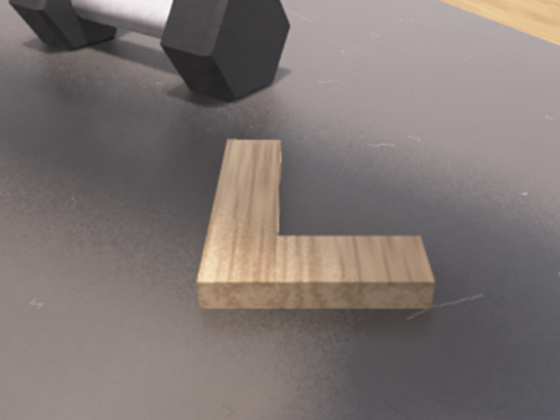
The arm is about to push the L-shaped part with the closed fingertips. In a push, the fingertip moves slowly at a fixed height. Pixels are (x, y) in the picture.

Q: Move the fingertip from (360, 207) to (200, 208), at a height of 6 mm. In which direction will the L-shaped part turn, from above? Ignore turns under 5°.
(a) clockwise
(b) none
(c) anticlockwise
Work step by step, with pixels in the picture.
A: In the picture, it goes mostly left.
The center of mass is at (278, 228).
The push's line passes above the center of mass.
Pushing left, above the center of mass, turns it counterclockwise.
Answer: c
